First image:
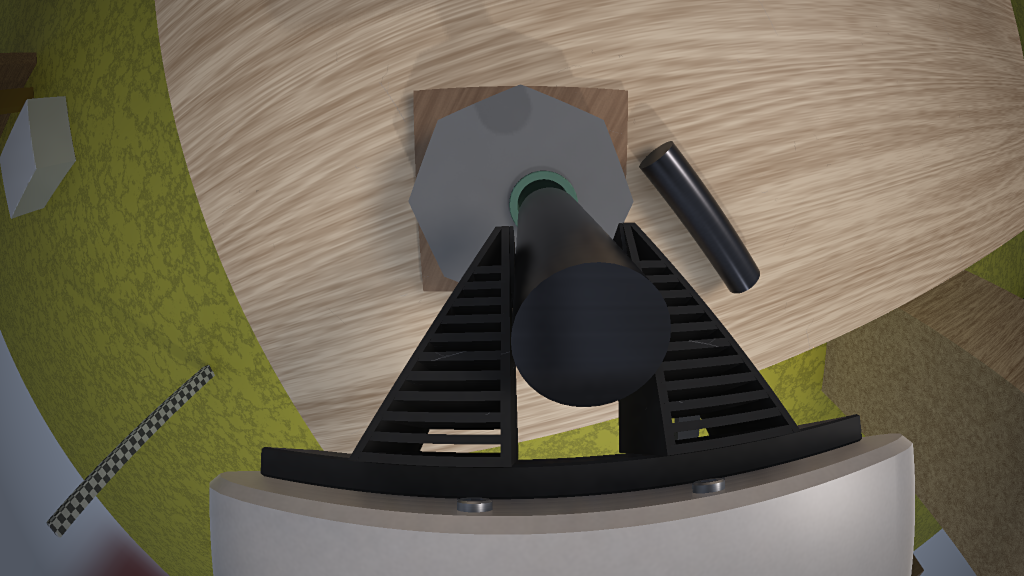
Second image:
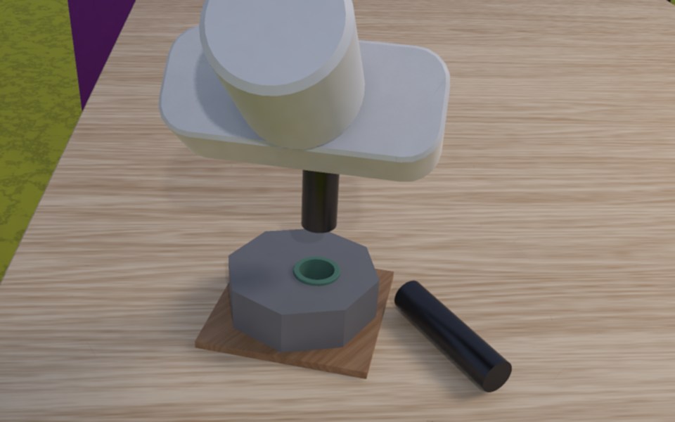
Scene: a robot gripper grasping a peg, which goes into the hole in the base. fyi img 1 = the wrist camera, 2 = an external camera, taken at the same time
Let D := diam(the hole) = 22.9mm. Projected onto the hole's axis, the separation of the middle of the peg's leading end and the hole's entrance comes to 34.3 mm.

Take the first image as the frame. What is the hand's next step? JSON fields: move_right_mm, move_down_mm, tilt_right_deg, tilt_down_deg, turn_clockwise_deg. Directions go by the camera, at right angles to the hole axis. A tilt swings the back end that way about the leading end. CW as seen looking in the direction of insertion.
{"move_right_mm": -0.1, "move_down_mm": 0.2, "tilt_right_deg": 0, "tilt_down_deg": 0, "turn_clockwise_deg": 0}
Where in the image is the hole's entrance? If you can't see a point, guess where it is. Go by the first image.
[543, 205]
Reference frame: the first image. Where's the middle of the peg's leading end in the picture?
[549, 219]
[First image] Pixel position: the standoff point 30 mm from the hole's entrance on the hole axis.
[548, 217]
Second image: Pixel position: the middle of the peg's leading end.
[319, 223]
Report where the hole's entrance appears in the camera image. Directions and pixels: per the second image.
[316, 269]
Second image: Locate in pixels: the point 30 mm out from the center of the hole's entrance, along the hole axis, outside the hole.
[318, 229]
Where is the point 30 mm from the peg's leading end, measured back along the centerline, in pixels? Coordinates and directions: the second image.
[320, 181]
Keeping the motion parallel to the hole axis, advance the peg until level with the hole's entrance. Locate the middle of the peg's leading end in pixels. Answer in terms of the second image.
[317, 269]
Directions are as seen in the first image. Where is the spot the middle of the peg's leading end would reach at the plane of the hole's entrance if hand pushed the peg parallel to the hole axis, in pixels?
[544, 204]
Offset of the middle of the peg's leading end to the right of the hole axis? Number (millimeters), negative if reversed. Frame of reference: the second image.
0.2
